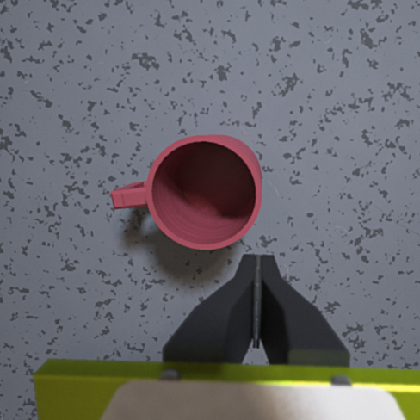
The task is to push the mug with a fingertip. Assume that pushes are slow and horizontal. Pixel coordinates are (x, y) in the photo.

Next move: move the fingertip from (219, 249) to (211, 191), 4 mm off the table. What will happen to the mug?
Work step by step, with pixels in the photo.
In the photo, it goes mostly up.
The center of mass is at (205, 184). Projected to the push's height, it's at (211, 179).
The push's line passes through the center of mass.
Pushing up, through the center of mass, slides it with almost no turn.
Answer: It slides along with almost no turn.
